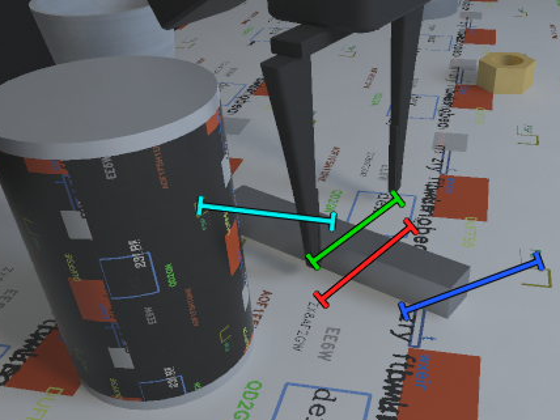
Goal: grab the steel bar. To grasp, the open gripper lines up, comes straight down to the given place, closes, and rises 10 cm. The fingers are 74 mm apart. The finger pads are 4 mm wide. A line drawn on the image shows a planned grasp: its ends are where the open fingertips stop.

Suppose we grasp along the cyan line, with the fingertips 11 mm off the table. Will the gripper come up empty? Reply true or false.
true
